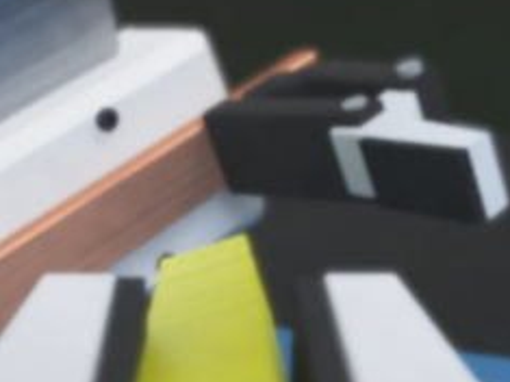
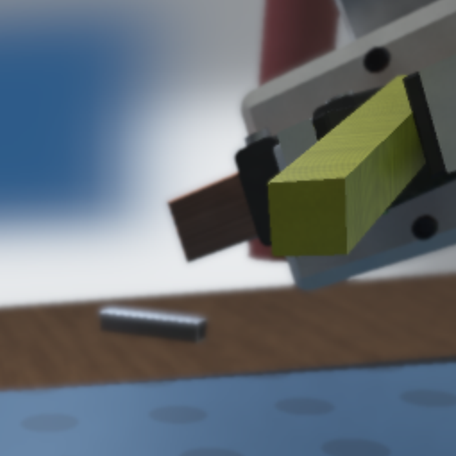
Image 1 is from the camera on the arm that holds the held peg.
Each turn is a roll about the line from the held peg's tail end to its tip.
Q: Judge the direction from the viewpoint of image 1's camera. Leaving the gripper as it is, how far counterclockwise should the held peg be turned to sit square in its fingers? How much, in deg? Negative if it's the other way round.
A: -18
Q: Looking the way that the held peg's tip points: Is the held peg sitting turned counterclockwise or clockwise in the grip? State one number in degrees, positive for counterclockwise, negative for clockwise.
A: 18
